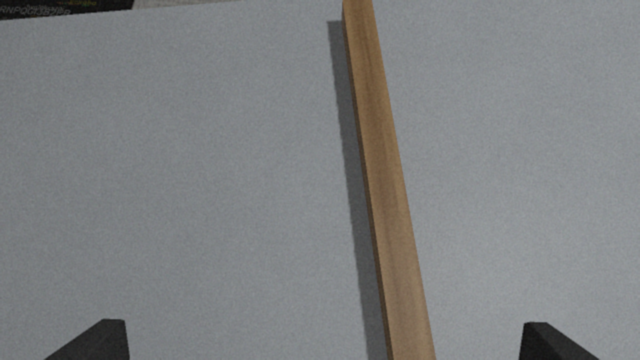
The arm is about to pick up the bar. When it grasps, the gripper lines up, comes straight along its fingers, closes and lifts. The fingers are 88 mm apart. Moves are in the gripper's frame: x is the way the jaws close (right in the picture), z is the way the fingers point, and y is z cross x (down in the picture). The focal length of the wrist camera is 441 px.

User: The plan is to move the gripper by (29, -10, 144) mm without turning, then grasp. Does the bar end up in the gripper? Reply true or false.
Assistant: true

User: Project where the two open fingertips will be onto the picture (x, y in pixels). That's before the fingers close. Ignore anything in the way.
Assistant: (295, 153) and (461, 154)
